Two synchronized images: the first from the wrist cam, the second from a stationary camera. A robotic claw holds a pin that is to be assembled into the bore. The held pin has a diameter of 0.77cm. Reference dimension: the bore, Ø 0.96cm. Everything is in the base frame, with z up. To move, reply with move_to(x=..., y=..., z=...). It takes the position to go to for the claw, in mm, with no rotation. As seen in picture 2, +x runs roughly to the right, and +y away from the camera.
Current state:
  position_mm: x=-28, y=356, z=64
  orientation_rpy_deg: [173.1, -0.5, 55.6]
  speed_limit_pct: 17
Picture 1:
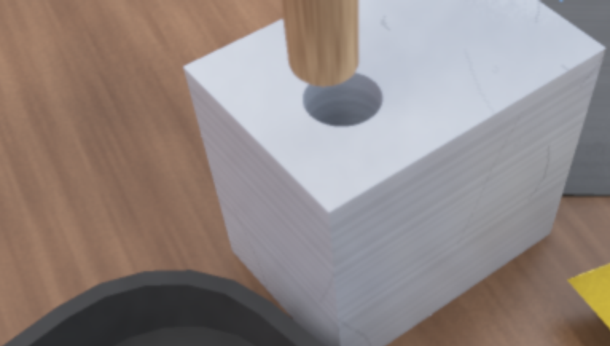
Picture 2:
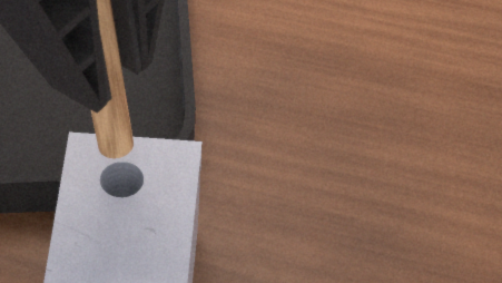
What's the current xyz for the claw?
x=-28, y=356, z=64
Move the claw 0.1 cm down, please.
move_to(x=-28, y=356, z=63)
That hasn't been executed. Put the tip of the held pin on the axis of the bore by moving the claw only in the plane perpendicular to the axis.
move_to(x=-27, y=353, z=64)
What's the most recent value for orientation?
[173.1, -0.5, 55.6]
